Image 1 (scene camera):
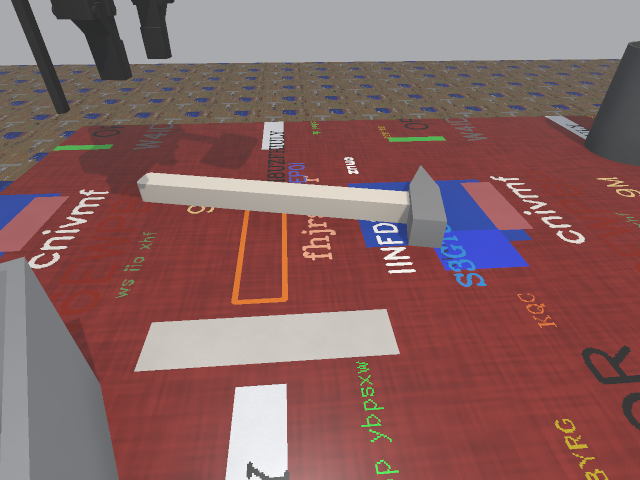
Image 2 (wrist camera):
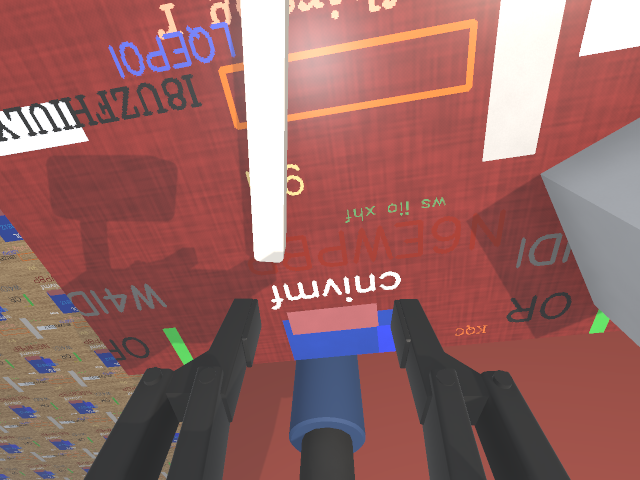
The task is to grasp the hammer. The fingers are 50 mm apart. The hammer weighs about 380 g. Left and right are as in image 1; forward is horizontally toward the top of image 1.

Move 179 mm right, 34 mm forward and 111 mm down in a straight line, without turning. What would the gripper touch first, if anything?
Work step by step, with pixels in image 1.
Path of the gripper's tip: [140, 67] to [394, 196]
Height above the table: 119 mm to 7 mm
After 194 mm, a finger hits the hammer at [387, 203].
Answer: The hammer
